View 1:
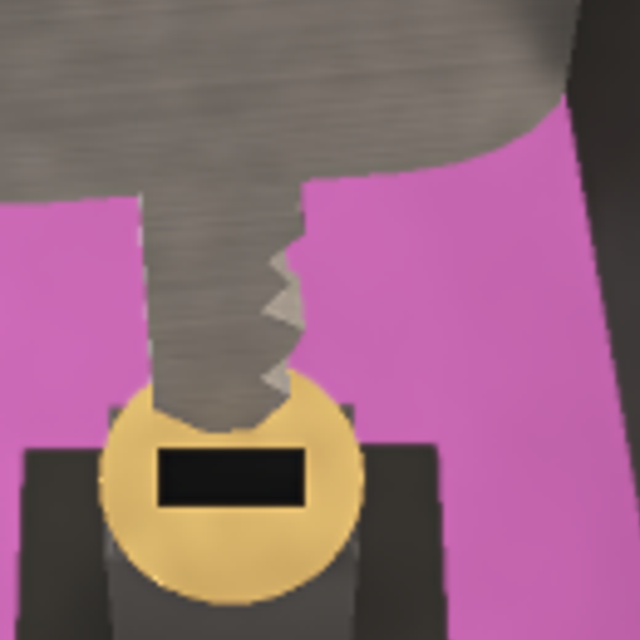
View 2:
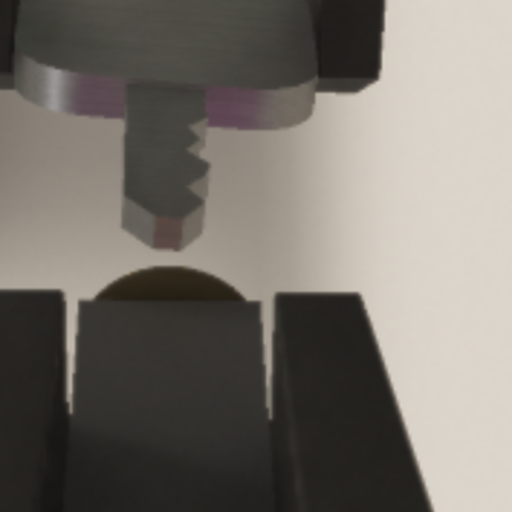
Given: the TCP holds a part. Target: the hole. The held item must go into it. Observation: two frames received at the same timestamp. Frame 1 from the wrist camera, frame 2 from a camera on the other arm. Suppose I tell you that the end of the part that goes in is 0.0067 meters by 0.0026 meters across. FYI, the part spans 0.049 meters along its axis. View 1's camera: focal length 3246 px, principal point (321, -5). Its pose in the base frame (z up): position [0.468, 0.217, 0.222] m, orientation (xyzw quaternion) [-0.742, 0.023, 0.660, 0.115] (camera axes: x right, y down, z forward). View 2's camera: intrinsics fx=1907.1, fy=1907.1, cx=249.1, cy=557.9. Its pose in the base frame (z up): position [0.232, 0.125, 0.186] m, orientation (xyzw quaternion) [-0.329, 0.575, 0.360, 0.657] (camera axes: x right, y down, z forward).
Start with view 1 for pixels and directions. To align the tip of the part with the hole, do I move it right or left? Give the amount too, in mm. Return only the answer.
0.1 mm right

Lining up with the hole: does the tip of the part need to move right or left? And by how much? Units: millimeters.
0.1 mm right

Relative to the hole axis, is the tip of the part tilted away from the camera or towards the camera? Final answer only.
Towards

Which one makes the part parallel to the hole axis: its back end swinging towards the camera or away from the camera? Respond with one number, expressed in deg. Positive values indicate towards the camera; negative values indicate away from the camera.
2.1

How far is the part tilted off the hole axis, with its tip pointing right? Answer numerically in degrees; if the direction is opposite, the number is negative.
0.4

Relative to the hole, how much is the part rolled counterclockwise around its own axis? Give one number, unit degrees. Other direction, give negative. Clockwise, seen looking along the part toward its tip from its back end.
4.8

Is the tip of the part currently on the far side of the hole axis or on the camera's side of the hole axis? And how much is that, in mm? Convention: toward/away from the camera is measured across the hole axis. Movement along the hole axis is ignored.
1.6 mm to the camera's side

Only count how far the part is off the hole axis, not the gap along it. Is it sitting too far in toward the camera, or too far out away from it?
Too far in toward the camera
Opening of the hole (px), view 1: (231, 477)
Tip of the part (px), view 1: (228, 405)
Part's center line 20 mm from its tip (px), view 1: (223, 186)
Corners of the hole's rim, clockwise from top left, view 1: (157, 449), (305, 447), (306, 506), (157, 508)
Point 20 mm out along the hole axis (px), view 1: (231, 300)
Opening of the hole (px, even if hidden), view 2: (169, 348)
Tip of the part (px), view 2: (167, 234)
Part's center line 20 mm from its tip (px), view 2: (166, 118)
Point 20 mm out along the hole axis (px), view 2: (170, 203)
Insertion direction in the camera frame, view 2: [0.03, 0.63, -0.78]
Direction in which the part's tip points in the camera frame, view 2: [0.04, 0.60, -0.80]
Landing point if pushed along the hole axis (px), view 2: (167, 327)
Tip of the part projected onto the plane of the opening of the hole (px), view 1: (228, 509)

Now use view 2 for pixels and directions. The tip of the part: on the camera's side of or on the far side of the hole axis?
Camera's side

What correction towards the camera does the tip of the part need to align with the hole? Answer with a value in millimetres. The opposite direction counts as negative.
-1.6
